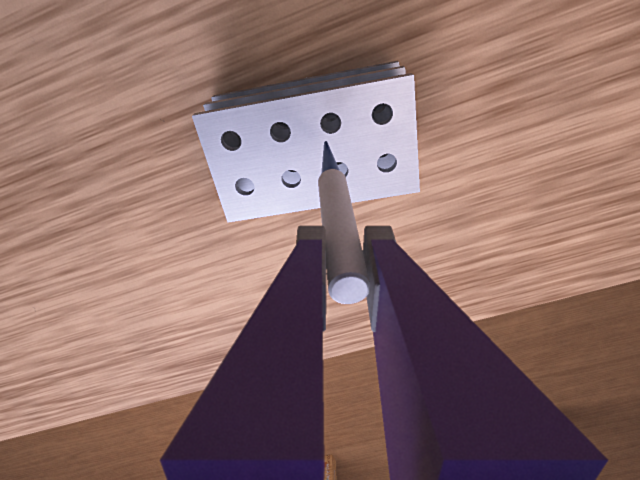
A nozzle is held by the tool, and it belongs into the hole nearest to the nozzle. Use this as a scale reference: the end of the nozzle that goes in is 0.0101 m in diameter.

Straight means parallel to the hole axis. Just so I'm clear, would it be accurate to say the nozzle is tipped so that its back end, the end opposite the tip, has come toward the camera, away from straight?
No
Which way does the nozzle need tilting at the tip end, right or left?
Right
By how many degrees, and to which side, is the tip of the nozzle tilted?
3° to the left
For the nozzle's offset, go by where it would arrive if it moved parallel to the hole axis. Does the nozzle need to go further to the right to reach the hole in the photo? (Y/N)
Y
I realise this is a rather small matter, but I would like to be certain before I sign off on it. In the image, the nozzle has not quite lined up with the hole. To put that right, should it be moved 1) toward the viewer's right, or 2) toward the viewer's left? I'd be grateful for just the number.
1
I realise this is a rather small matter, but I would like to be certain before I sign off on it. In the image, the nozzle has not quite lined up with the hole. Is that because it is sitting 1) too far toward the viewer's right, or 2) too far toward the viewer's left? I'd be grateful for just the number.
2
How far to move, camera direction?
7.4 mm toward the camera.
